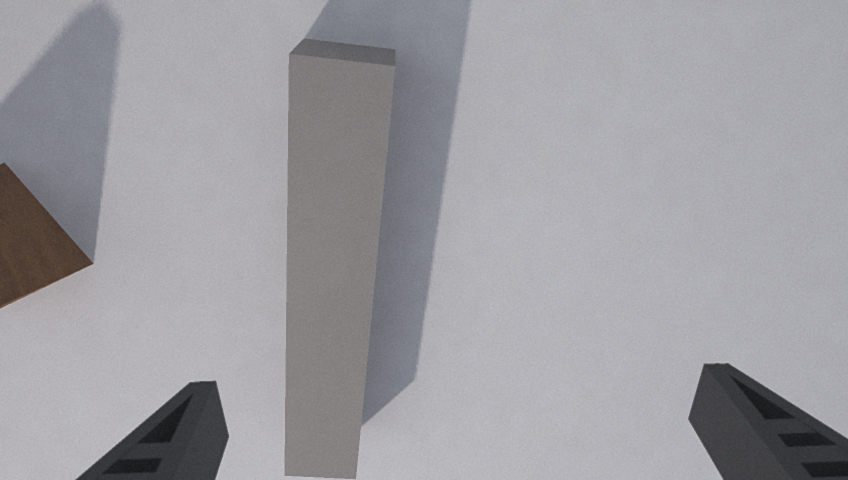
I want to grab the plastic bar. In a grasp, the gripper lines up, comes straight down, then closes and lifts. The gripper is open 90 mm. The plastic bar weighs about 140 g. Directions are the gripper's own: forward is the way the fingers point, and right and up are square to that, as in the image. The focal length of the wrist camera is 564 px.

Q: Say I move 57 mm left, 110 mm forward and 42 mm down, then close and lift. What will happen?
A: It's held firmly, and lifts cleanly.

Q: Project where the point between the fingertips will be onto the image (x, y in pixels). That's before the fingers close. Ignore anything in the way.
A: (286, 285)

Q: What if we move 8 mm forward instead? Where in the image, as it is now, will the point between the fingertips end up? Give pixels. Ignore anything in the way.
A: (458, 373)

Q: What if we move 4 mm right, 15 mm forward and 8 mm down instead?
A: (472, 379)

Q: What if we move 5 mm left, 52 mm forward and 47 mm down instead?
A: (426, 394)

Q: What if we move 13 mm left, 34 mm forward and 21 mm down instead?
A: (399, 369)

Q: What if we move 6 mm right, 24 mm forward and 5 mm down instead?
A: (477, 340)

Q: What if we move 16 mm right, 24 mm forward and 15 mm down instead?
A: (518, 373)
